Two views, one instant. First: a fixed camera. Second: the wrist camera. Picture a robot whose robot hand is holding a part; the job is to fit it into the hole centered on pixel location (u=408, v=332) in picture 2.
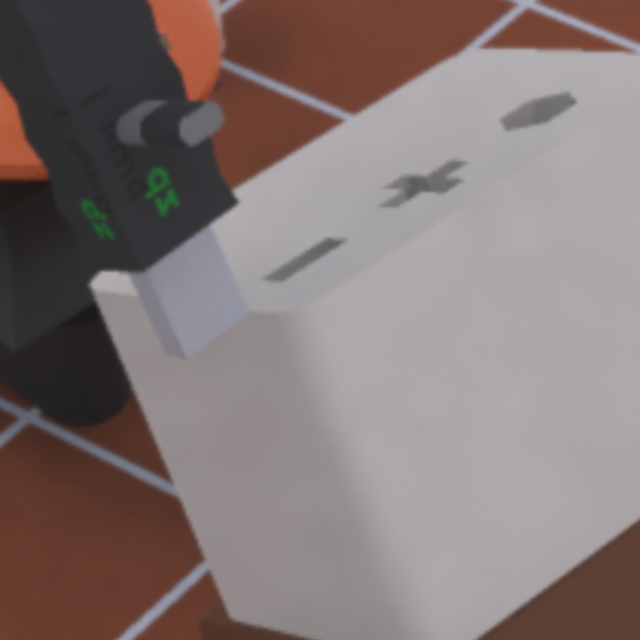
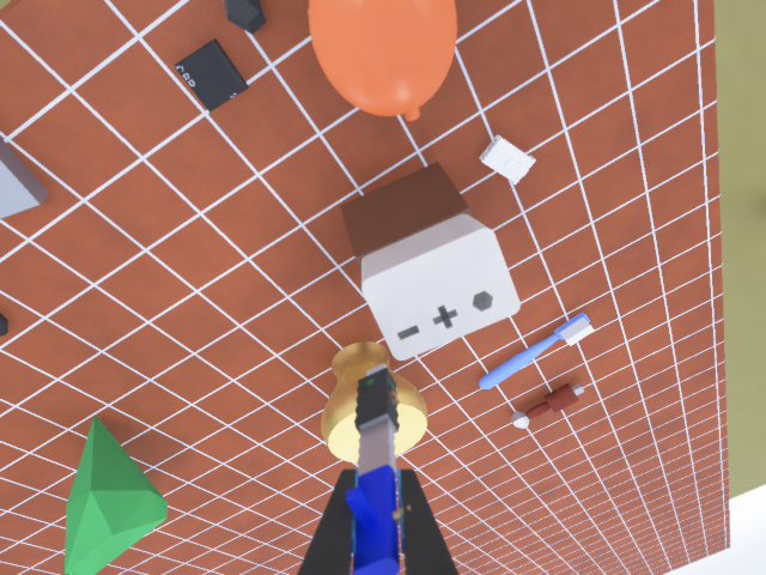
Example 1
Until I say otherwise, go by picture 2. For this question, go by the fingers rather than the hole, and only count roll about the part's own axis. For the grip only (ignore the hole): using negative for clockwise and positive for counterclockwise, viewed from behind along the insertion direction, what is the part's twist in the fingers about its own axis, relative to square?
27°

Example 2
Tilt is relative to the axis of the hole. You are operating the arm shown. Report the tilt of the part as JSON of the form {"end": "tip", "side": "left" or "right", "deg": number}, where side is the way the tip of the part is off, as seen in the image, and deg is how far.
{"end": "tip", "side": "right", "deg": 2}

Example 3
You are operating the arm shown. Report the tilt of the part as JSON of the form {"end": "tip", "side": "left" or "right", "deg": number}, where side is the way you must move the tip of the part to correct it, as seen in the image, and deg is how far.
{"end": "tip", "side": "left", "deg": 2}

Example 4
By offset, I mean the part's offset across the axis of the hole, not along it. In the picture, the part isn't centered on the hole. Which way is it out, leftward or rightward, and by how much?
Leftward, 14.9 mm

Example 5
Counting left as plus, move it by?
-14.9 mm

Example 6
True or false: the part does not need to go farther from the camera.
True

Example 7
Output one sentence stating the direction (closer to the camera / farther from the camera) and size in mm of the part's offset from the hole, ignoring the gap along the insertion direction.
The part is 12.9 mm farther from the camera.

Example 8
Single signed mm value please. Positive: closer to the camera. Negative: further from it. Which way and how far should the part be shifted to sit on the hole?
12.9
